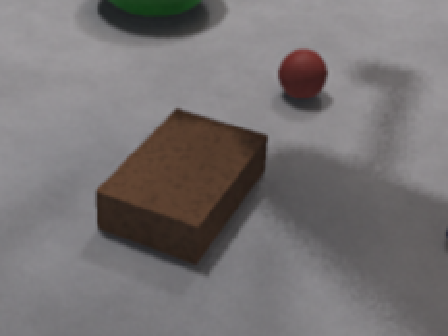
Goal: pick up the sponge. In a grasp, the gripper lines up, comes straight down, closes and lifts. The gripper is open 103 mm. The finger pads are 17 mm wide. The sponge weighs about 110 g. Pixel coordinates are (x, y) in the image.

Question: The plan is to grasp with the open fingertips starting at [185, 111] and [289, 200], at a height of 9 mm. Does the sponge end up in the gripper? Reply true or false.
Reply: false
